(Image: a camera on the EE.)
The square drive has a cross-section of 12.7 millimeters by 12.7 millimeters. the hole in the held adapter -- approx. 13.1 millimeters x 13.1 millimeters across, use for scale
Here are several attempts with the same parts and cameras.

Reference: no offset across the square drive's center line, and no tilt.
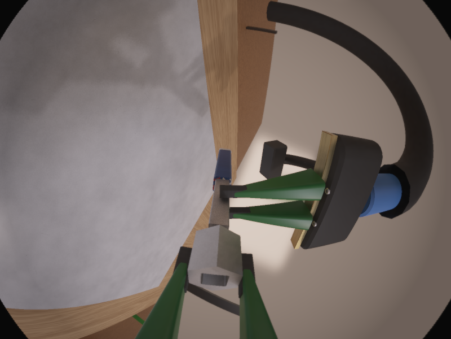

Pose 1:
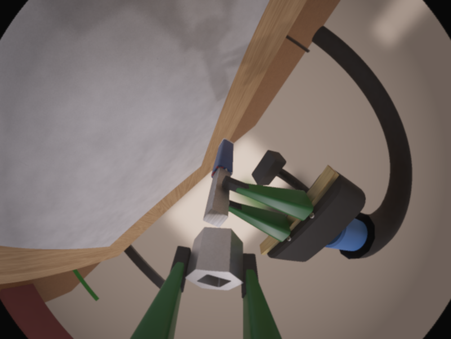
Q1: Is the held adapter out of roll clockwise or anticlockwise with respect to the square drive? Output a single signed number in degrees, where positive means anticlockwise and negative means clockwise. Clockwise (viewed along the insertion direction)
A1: 0.0

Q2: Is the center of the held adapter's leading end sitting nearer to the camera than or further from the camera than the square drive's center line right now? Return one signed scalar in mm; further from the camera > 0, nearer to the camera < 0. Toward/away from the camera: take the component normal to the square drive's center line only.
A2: 2.2

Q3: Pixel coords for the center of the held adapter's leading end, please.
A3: (218, 240)

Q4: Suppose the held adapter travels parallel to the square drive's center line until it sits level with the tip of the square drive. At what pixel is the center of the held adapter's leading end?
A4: (220, 221)

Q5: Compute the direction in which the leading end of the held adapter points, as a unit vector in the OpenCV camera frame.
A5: [0.06, -0.47, 0.88]

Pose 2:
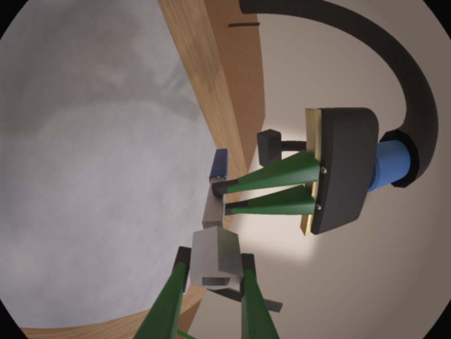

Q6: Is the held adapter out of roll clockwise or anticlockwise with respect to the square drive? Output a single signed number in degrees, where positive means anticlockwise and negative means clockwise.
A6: -11.5

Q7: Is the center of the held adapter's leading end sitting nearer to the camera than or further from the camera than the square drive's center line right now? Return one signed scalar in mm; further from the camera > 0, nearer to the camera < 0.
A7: -0.5

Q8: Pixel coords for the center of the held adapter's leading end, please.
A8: (214, 240)

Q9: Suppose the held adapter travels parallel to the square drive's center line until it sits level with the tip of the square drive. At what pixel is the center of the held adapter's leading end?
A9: (216, 228)

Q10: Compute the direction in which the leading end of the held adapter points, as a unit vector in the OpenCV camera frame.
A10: [-0.05, -0.51, 0.86]

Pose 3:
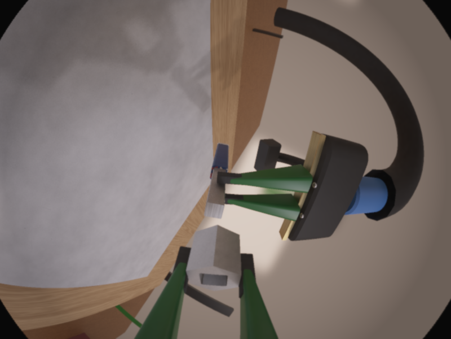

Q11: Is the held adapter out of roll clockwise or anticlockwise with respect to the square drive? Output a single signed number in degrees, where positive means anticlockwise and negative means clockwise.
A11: 9.4

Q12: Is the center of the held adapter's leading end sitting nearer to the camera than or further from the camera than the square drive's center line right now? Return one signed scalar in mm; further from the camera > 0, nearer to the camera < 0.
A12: 2.7

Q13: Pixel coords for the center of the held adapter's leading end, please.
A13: (217, 241)

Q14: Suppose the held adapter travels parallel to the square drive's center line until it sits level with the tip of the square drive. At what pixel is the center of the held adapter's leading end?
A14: (219, 214)

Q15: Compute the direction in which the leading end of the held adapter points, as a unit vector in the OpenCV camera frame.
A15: [0.04, -0.42, 0.91]

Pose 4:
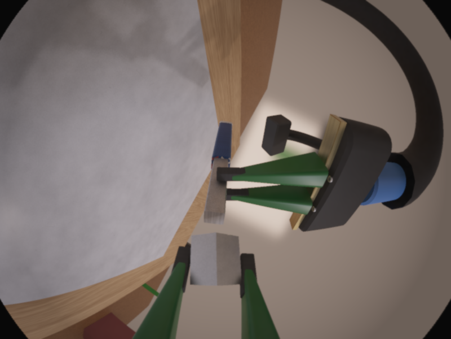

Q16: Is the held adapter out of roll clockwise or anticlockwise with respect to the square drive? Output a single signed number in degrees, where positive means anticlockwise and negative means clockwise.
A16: 0.0

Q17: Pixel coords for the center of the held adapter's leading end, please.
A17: (214, 239)

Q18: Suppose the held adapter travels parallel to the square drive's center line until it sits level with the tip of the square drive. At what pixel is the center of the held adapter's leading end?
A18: (216, 218)

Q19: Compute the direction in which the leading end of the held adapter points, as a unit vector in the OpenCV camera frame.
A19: [-0.03, -0.77, 0.63]

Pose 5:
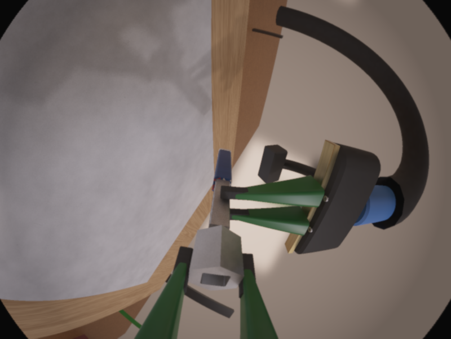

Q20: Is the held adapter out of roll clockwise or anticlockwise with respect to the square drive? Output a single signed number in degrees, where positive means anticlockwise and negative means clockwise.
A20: 0.0

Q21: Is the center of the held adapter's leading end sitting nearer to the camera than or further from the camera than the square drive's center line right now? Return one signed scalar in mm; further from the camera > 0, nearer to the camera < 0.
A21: -0.1

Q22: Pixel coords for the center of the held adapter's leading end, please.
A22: (217, 241)

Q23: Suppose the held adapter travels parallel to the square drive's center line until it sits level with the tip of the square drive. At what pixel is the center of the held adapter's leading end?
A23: (218, 232)

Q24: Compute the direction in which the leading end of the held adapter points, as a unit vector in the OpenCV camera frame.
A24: [0.01, -0.42, 0.91]

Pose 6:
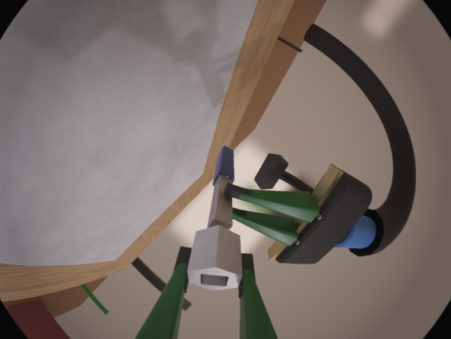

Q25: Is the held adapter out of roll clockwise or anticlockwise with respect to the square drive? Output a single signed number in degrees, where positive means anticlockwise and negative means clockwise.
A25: 20.6

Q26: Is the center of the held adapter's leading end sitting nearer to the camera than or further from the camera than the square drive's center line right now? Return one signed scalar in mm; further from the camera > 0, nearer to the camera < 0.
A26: 1.4

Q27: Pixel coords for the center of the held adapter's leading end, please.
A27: (217, 241)

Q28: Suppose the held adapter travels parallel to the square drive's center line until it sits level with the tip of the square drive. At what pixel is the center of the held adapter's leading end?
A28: (218, 229)

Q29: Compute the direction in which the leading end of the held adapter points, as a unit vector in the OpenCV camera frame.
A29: [0.03, -0.44, 0.90]

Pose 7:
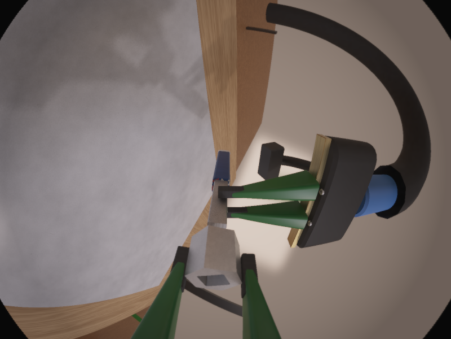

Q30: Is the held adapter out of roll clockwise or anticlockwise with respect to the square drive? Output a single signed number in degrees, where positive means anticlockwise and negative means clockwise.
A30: 21.4

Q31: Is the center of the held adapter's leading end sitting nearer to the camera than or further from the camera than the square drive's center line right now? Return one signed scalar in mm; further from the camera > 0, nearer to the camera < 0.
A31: -4.2

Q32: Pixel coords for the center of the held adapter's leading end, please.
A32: (216, 240)

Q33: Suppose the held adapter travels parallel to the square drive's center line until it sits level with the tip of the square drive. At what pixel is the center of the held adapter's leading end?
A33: (217, 225)

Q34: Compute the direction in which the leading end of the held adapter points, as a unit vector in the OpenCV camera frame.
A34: [0.00, -0.45, 0.89]
